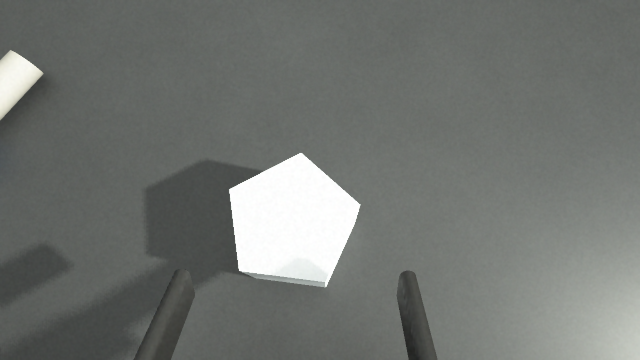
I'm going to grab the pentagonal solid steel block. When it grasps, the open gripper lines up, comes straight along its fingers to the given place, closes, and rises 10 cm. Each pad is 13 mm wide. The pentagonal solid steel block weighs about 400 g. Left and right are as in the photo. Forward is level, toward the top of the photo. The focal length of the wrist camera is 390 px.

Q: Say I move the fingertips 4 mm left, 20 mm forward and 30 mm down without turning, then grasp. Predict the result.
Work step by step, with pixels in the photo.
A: Open fingertips: (215, 233) and (371, 234)
Their height above the table: 20 mm
Way in: clear.
The fingers overlap it by 22 mm from their tips.
Width at the pads: 42 mm
Once gripped, the pads press on it about 20° from head-on.
Weight: about 400 g
Center of mass: (294, 227)
The pads can hold that.
Answer: It's held firmly, and lifts cleanly.
